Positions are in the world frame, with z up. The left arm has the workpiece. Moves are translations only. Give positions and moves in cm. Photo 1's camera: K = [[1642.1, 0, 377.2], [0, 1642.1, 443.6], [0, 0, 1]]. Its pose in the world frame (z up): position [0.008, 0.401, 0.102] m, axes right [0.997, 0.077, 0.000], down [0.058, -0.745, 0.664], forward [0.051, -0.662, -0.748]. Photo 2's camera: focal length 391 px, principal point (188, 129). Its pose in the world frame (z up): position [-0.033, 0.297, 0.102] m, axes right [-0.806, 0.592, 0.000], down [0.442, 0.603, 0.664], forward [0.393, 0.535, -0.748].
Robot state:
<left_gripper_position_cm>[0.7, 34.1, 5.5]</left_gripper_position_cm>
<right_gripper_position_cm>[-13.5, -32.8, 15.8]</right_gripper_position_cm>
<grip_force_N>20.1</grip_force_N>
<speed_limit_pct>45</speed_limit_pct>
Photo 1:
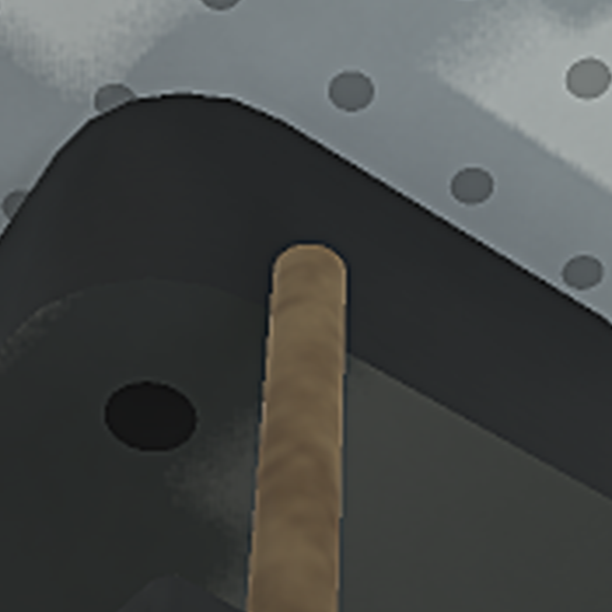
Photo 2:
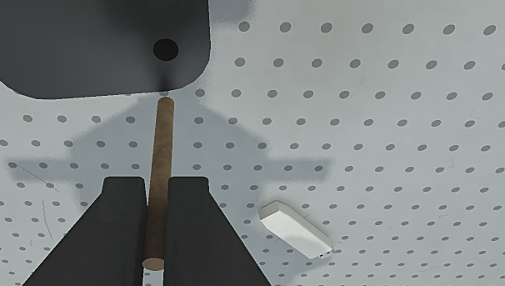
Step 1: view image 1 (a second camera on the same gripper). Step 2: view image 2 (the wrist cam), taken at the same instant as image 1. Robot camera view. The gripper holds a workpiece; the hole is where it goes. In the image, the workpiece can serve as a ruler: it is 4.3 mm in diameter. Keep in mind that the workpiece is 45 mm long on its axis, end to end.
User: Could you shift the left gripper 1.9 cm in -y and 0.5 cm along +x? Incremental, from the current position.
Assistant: [0.5, -1.9, 0.0]

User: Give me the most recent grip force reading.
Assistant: 20.1 N

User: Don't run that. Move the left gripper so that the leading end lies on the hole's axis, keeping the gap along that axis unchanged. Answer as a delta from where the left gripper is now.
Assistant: [-1.0, -1.2, 0.0]
